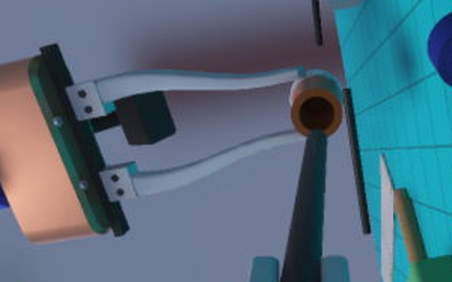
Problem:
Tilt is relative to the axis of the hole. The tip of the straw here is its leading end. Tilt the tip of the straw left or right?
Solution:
Left

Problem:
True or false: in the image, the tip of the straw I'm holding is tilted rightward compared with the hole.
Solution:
True

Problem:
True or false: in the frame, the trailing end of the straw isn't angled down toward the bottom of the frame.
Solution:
True

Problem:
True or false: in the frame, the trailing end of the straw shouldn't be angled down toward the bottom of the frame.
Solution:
False

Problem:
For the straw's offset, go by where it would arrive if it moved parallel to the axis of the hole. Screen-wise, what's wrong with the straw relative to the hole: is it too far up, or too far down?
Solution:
It's too far up on the screen.
